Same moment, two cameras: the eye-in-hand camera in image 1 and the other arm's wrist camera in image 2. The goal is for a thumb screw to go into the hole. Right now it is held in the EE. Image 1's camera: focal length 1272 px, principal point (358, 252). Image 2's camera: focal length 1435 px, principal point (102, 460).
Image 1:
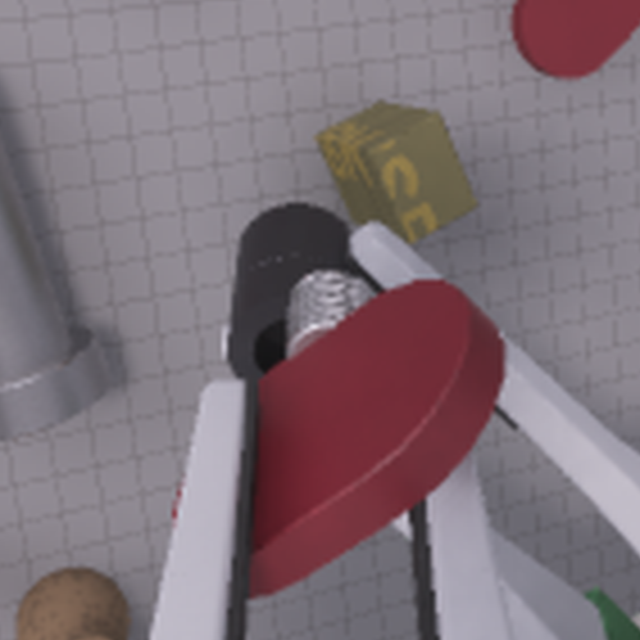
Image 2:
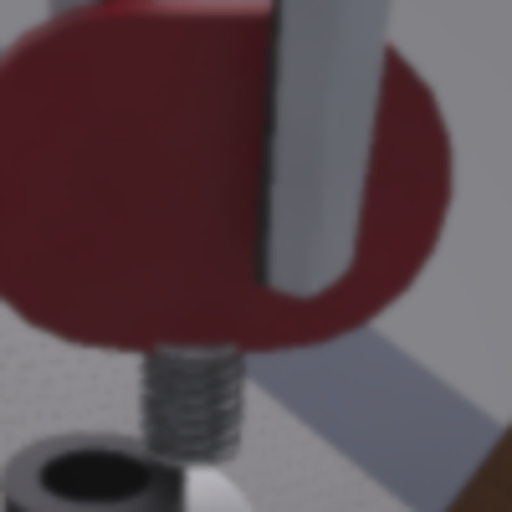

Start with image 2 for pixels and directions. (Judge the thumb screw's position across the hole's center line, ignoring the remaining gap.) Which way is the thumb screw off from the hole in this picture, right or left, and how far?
Right, 8.7 mm

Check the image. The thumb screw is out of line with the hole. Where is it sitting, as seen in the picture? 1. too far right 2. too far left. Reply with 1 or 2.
1

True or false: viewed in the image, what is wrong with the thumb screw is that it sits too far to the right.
True

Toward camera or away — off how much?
3.9 mm away from the camera.

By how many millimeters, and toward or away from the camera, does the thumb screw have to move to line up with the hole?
3.9 mm toward the camera.
